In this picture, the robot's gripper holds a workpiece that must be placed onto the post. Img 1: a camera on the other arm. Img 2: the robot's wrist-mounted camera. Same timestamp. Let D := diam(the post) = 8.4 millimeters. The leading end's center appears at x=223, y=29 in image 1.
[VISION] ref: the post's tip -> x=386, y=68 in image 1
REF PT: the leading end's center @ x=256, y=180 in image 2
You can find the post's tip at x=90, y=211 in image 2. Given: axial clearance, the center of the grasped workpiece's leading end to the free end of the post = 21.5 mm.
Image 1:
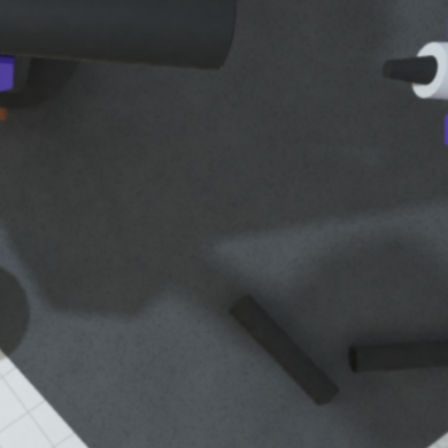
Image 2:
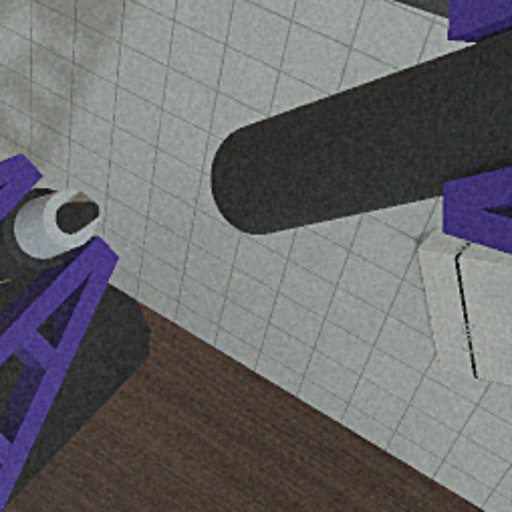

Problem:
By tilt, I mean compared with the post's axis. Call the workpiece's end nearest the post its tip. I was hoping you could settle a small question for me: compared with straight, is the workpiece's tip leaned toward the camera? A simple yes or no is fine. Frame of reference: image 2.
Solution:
Yes
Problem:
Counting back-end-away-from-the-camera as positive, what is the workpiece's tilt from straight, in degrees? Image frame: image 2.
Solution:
6 degrees
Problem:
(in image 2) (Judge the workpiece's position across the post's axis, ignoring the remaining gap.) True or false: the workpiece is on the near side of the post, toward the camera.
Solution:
False
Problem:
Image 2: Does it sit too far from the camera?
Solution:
Yes.
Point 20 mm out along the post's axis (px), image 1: x=252, y=64
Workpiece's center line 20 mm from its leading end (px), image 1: x=90, y=18
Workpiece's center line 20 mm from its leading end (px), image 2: x=390, y=142
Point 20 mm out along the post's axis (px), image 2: x=166, y=183
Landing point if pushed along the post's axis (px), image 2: x=163, y=209
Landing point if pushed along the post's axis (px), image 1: x=360, y=34
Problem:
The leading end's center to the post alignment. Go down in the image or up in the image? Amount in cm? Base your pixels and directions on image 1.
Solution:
Down, 0.46 cm
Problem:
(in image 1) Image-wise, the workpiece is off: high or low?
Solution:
High
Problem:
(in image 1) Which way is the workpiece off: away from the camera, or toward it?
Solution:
away
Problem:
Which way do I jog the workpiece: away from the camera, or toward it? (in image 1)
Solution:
toward
